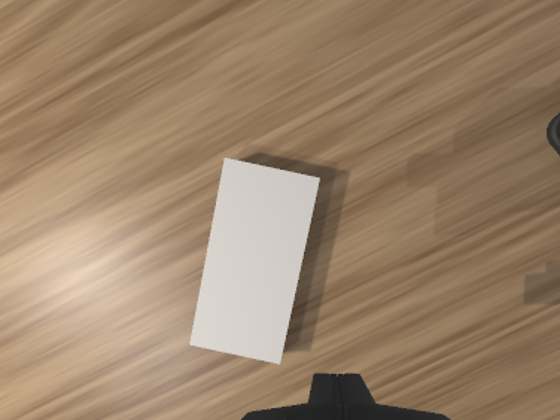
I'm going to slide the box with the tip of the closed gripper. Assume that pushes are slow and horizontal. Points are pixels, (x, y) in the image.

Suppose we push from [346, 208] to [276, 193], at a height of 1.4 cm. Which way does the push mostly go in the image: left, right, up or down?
left

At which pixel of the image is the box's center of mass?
[255, 261]

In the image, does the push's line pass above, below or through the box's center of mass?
Above it

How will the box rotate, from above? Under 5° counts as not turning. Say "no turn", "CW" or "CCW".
CCW
